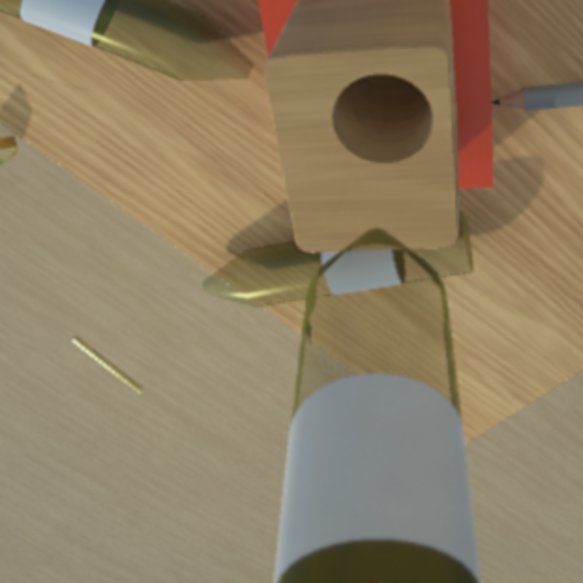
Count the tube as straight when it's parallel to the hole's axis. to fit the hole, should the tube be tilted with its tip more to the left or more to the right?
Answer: right
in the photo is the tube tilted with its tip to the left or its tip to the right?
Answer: left
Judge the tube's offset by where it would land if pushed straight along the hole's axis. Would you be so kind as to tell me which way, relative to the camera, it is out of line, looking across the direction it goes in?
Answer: Toward the camera
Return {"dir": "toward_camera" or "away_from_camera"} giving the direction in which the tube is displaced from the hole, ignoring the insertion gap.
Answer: {"dir": "toward_camera"}
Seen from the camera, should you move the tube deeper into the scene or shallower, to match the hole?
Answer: Deeper
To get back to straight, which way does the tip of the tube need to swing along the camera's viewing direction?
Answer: Toward the camera
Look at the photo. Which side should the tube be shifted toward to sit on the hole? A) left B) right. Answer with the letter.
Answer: A
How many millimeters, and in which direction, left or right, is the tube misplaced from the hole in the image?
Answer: 3.0 mm, right
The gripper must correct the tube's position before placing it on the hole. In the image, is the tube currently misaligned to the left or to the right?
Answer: To the right
